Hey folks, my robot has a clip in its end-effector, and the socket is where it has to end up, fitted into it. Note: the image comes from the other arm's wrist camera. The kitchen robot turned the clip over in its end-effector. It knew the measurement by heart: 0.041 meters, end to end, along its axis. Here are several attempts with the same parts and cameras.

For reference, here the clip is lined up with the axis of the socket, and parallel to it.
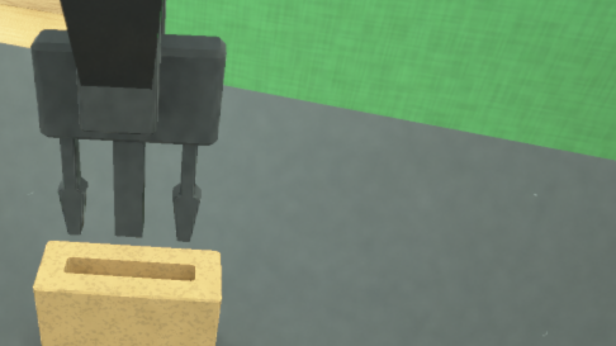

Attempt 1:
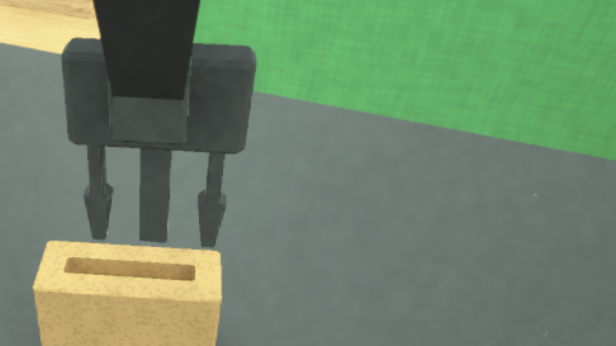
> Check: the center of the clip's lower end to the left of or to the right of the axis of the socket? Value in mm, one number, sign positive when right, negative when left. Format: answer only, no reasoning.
5
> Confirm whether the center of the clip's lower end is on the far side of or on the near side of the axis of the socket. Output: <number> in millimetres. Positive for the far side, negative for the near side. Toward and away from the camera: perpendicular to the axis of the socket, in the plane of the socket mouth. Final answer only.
0
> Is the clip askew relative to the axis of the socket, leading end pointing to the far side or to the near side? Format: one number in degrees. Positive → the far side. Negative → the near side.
1
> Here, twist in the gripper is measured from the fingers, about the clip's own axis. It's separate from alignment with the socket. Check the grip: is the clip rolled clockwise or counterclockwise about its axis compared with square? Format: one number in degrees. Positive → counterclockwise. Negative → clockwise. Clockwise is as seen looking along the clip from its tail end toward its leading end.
0
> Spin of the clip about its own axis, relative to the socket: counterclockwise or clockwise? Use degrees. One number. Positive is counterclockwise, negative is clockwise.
-1
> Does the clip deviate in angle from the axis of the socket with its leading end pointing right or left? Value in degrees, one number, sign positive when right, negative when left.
0
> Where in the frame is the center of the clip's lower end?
(153, 236)

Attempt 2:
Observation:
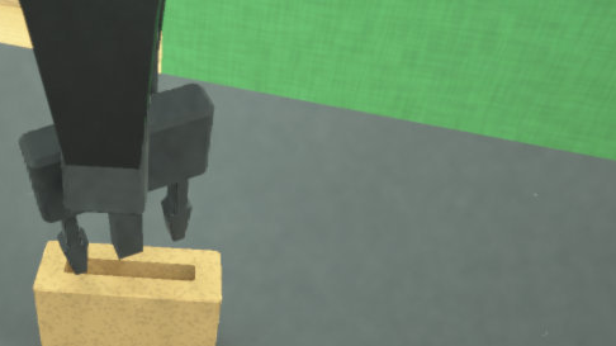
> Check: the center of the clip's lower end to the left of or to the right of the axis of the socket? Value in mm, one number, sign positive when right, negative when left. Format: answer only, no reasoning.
-1
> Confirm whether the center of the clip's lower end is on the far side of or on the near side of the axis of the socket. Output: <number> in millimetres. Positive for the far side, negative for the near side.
2
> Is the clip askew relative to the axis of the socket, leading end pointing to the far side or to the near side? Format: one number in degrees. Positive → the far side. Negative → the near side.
19
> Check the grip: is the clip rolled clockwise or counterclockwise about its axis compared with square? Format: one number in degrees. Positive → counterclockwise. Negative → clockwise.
26
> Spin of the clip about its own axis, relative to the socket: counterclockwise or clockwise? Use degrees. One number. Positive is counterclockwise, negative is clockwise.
26
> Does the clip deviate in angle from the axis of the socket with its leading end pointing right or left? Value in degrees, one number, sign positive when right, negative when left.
2
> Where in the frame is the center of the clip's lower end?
(127, 247)

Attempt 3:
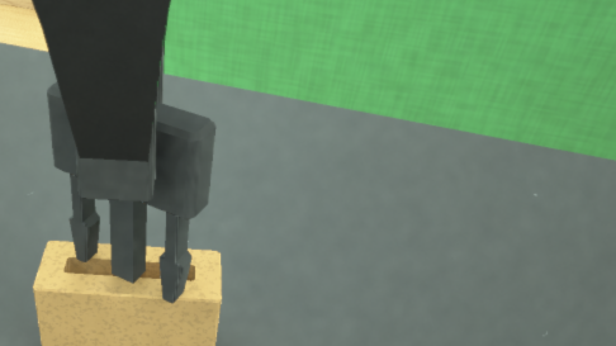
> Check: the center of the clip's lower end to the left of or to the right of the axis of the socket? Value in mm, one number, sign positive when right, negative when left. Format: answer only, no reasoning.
0
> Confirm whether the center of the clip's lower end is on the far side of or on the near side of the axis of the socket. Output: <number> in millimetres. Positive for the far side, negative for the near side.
-2
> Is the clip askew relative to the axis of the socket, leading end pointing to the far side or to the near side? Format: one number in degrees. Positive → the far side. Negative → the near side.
0
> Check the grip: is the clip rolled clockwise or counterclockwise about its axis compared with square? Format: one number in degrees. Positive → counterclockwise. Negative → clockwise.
-29
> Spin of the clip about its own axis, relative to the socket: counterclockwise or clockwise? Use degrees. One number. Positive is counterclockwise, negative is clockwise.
-29
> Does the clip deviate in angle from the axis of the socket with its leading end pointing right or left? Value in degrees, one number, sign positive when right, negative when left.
0
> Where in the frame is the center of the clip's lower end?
(128, 274)

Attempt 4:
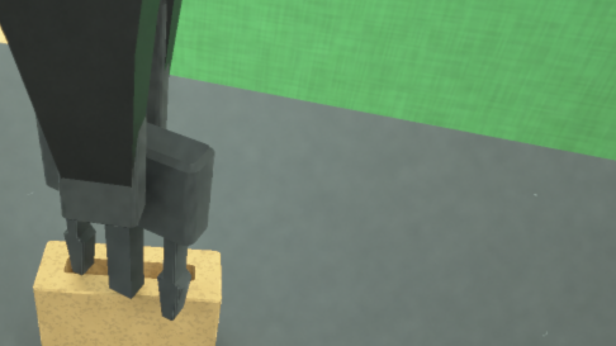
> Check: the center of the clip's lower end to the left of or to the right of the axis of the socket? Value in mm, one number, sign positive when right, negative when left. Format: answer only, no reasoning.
-1
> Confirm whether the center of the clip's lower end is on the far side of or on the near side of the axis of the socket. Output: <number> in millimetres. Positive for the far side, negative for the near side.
-7
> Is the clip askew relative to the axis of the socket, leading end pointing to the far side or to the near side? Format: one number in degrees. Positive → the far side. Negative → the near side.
5
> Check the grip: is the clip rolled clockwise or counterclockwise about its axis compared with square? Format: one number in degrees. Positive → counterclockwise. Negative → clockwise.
-21
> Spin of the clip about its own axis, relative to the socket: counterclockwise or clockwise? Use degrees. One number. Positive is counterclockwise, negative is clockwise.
-28
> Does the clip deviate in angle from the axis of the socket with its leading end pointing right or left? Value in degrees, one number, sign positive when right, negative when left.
1
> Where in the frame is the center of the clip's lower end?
(126, 287)

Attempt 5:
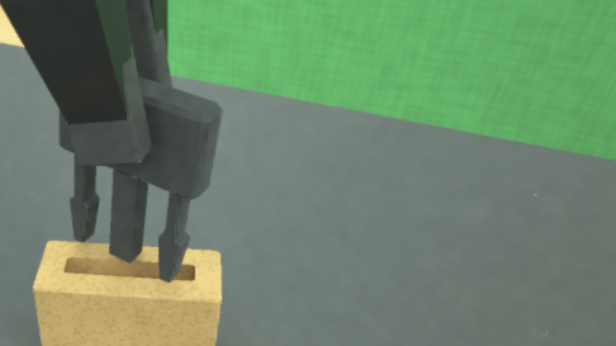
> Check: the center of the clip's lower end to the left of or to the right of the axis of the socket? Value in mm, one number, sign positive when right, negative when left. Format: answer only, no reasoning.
-1
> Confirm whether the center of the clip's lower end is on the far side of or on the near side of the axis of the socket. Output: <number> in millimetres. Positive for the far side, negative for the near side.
4
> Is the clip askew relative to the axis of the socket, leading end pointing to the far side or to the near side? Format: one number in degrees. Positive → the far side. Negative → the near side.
0
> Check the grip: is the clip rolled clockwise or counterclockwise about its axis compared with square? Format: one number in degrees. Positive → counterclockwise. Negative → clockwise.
-14
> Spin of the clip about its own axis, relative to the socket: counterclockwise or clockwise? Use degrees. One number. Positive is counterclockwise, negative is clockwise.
-27
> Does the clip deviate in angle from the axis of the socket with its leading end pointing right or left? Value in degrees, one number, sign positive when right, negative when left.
-4
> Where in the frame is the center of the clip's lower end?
(125, 254)

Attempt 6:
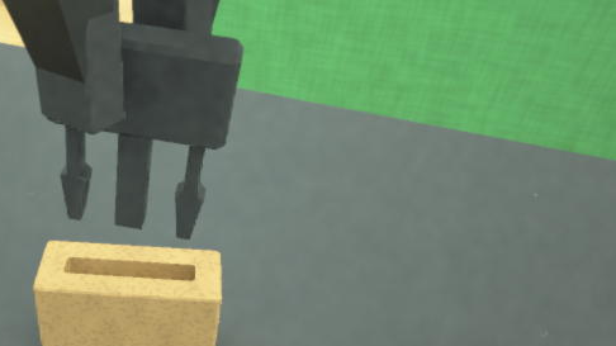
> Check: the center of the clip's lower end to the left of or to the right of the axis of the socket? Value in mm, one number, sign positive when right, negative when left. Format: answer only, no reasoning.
0
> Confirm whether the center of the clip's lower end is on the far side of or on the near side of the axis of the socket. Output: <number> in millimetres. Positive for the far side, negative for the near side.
0
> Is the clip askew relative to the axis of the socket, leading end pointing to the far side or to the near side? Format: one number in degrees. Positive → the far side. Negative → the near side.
5
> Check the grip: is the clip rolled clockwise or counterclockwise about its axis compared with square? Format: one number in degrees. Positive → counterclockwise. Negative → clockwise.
32
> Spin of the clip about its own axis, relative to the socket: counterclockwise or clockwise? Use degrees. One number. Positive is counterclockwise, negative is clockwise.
-6
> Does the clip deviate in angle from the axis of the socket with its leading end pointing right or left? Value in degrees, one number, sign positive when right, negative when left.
-3
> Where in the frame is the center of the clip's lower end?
(130, 221)

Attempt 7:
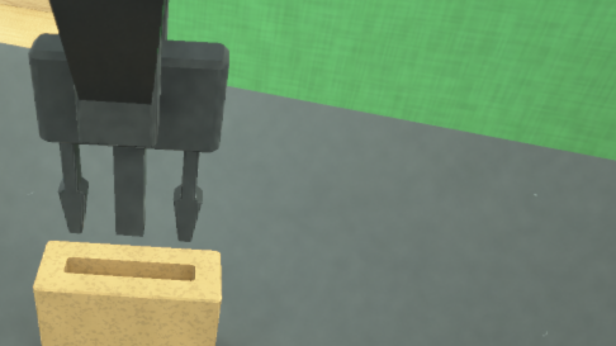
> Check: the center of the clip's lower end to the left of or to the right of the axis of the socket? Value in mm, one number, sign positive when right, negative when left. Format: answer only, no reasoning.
0
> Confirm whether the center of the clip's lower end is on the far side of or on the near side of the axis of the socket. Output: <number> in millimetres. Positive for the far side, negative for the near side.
0
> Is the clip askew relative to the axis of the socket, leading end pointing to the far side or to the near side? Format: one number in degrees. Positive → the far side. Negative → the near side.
5
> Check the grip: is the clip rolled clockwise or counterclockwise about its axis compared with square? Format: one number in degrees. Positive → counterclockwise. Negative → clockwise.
0
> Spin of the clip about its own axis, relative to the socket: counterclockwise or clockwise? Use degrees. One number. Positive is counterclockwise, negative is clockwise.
-1
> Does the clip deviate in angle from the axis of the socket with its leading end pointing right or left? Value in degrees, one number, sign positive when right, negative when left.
0
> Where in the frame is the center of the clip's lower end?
(130, 229)
